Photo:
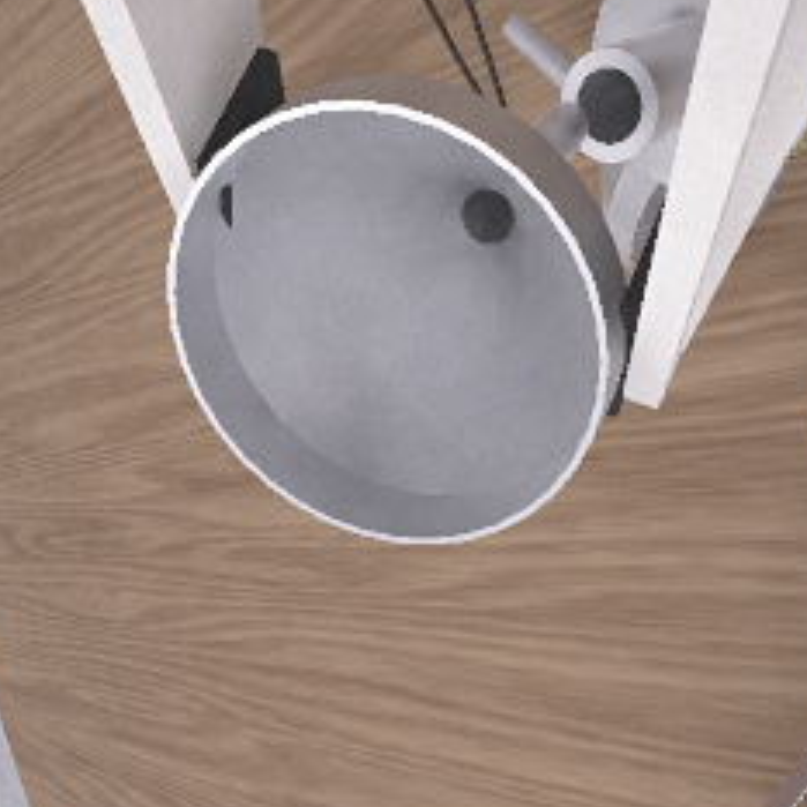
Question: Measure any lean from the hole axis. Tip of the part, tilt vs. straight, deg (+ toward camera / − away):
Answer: -11°
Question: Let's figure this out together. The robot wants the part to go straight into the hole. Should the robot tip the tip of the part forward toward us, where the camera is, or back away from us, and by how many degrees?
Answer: Forward toward us, 11 degrees.
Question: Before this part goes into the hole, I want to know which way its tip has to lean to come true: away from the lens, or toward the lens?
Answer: Toward the lens
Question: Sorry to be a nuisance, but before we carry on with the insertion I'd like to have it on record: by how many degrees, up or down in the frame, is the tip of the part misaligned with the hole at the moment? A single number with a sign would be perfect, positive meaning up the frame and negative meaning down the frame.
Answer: +9°
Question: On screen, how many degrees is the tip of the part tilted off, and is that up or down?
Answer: 9°, up
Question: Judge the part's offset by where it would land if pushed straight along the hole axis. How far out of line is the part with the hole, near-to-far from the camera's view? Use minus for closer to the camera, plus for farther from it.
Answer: +5.4 mm
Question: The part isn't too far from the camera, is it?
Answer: Yes, it is.
